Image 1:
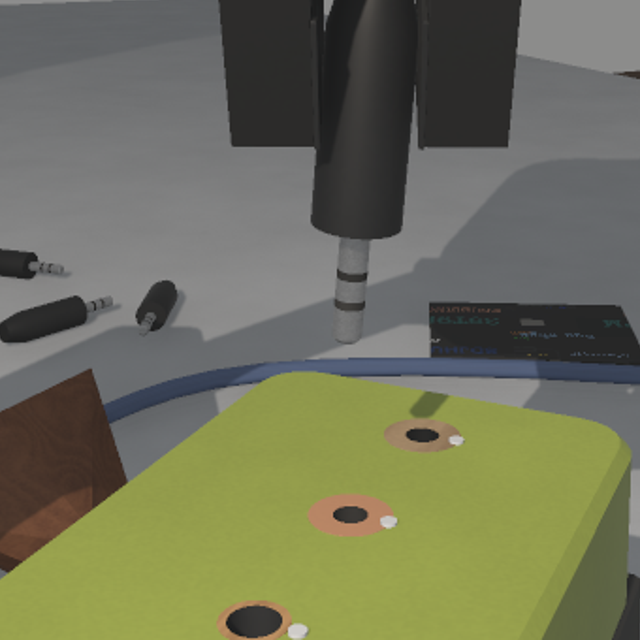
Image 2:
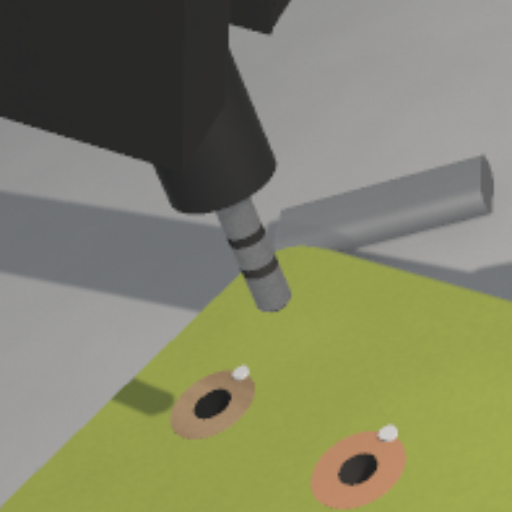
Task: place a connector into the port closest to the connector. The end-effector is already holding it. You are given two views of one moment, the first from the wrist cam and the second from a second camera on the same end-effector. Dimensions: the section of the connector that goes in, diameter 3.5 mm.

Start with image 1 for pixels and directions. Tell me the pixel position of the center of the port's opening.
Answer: (350, 514)
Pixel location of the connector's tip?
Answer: (346, 340)
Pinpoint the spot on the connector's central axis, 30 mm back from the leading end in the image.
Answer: (367, 86)
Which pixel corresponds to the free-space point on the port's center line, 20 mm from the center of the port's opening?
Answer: (350, 354)
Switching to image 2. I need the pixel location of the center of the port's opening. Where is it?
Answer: (358, 469)
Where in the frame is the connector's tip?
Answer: (276, 304)
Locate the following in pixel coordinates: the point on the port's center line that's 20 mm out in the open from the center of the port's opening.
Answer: (274, 320)
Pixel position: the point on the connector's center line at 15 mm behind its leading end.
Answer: (218, 171)
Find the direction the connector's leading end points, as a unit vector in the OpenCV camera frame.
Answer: [0.38, 0.86, 0.33]
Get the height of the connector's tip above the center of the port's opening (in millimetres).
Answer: 22.4 mm
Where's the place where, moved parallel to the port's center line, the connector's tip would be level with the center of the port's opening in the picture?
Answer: (369, 472)
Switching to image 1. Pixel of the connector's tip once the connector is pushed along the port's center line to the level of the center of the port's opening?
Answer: (346, 521)
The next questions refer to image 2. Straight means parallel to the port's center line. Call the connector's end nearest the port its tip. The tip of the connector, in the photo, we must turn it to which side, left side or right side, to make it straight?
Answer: right
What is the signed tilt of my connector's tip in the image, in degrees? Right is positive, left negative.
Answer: -5°
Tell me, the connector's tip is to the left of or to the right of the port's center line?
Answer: right
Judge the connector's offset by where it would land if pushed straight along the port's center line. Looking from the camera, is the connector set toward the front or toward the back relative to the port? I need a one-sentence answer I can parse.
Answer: It is set toward the front.
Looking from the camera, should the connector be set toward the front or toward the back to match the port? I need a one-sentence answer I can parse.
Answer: It should be set toward the back.
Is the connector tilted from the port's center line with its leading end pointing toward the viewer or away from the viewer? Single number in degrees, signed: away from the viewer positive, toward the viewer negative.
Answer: -2
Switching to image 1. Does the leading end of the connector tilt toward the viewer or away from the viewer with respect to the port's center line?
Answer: away
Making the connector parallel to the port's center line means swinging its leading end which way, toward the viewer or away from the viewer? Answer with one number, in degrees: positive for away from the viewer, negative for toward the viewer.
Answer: -3
